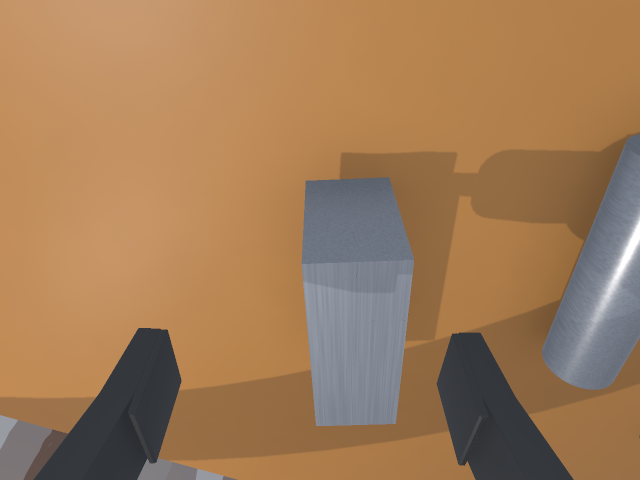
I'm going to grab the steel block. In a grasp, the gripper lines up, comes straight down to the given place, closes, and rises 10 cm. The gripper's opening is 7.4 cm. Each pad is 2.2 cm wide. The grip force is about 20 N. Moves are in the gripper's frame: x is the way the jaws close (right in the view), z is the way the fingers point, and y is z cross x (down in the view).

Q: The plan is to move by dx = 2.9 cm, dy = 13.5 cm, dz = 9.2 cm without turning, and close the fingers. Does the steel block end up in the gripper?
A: No
